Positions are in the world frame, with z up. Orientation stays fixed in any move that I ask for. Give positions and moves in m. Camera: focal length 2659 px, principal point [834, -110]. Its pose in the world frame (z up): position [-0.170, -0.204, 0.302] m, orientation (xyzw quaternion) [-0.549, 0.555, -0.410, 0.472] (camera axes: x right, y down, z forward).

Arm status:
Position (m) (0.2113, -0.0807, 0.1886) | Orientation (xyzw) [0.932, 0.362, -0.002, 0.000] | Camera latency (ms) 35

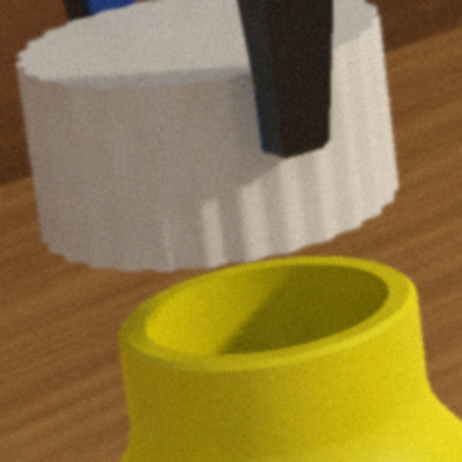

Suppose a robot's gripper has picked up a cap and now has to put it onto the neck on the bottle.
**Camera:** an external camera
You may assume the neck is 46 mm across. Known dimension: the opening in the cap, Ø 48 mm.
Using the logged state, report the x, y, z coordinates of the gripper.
(0.2113, -0.0807, 0.1886)
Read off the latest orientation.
[0.932, 0.362, -0.002, 0.000]
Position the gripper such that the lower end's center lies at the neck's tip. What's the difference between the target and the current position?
(0.0040, -0.0039, -0.0182)
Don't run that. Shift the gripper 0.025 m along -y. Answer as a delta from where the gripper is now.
(0.0000, -0.0250, 0.0000)
